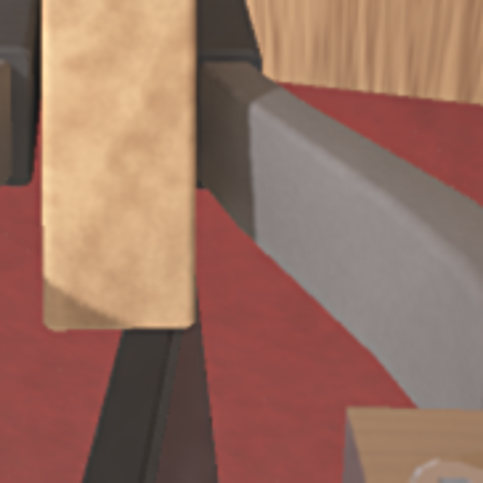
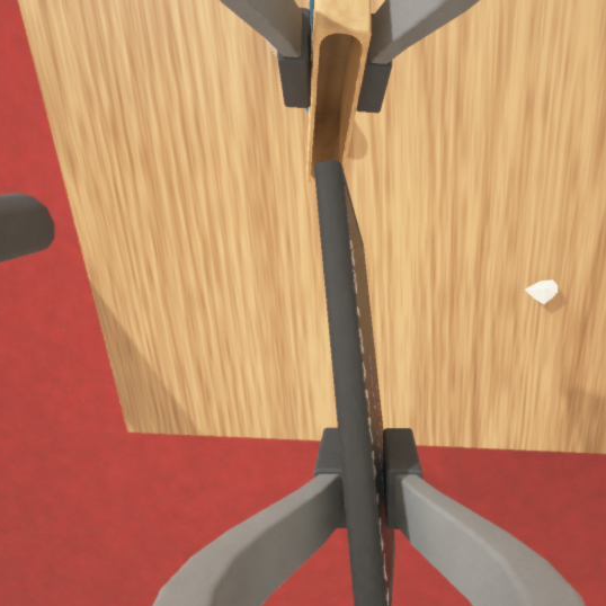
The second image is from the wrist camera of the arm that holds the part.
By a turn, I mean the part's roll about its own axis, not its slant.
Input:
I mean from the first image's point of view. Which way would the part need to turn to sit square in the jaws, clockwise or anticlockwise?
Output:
Anticlockwise
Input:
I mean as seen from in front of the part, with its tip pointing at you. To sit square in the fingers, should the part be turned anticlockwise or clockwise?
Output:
Anticlockwise
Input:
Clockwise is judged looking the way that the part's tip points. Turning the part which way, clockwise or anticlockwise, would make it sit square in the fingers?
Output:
Clockwise
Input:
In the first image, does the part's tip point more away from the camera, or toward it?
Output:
Toward
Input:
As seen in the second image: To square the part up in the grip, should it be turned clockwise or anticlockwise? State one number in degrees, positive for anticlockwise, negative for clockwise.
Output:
-5
